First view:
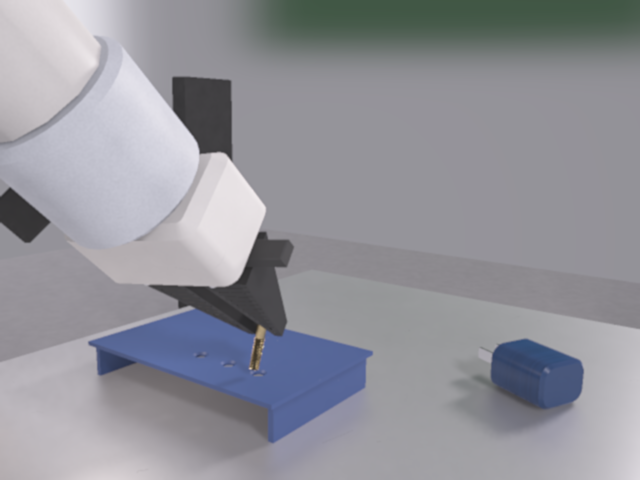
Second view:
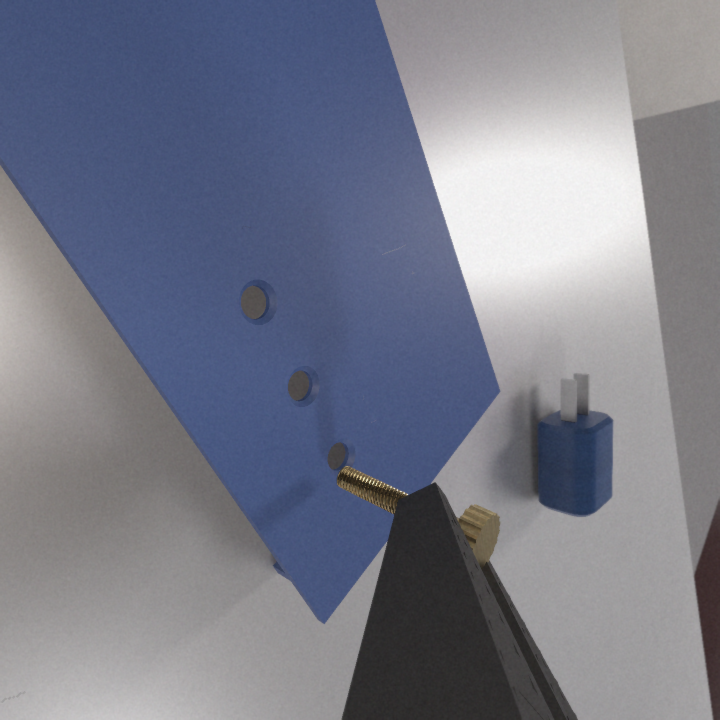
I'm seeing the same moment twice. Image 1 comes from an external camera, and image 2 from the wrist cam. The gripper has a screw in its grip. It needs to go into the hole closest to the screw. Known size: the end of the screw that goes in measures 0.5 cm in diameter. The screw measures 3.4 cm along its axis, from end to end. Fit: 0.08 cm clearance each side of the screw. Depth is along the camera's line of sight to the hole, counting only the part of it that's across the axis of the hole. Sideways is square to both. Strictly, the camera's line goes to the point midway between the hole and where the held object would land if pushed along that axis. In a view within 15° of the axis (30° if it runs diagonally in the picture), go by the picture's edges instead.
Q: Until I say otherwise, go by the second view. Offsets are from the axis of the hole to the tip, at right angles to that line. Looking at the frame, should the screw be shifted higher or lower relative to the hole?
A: Higher
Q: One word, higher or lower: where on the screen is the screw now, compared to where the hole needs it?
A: lower
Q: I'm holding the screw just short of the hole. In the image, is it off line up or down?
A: down
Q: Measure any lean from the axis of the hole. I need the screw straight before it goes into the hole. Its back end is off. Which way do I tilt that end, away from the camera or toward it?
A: Toward the camera.
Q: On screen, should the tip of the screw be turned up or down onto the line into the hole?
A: down
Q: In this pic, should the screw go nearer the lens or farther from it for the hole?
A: Farther
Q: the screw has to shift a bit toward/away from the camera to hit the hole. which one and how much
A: away, 1.6 mm
